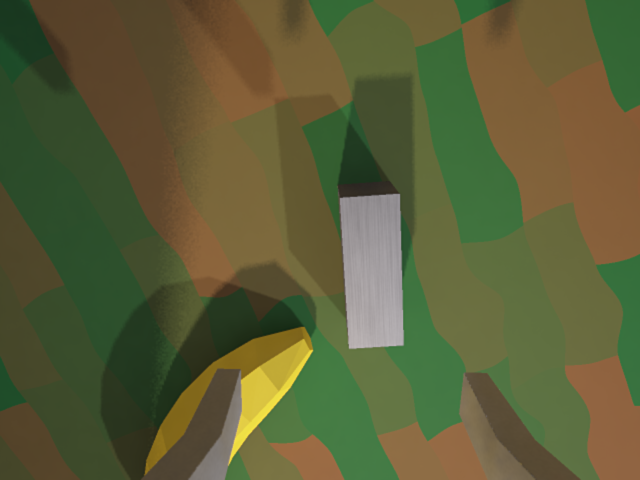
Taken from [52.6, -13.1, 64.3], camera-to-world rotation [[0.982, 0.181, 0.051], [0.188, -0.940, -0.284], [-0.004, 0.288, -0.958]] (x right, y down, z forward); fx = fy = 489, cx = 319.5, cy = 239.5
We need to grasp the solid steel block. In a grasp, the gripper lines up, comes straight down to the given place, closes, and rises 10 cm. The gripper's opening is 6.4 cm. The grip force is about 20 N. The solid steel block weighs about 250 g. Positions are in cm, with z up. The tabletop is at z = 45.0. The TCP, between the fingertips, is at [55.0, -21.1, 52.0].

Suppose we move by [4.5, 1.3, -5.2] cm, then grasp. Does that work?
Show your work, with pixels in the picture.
Open fingertips: [380, 302] and [544, 305]
Their height above the table: 1.8 cm
Way in: a finger hits the solid steel block at [364, 327].
Answer: No.
